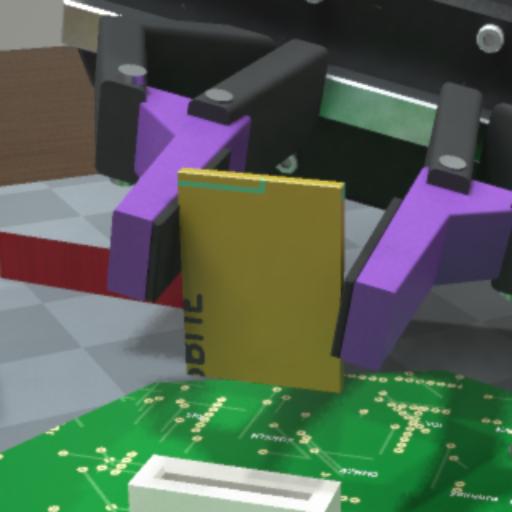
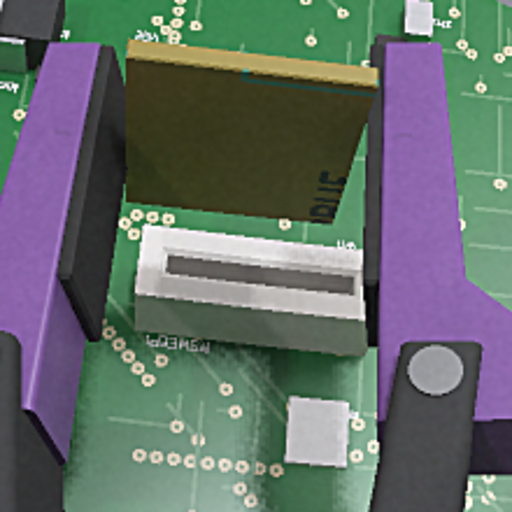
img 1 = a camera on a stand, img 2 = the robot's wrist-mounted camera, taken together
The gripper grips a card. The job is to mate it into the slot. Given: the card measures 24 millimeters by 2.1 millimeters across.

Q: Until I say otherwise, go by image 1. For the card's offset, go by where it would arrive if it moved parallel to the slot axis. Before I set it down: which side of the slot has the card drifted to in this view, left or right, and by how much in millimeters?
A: Right, 4.8 millimeters
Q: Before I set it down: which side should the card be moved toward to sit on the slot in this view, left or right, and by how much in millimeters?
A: Left, 4.8 millimeters
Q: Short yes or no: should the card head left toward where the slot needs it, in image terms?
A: Yes
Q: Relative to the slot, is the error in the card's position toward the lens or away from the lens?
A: Toward the lens
